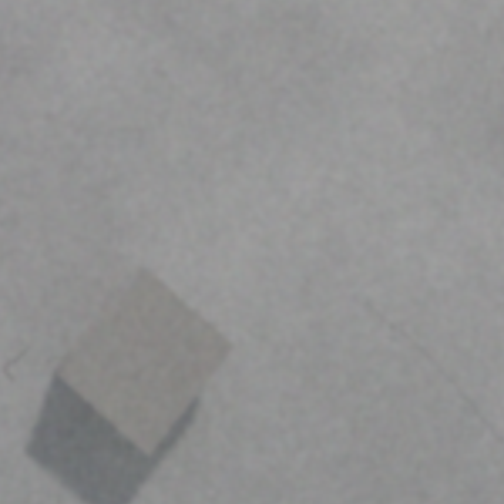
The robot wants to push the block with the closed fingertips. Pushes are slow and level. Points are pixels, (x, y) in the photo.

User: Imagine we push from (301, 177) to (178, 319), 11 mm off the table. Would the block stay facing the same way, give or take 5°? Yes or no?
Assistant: Yes
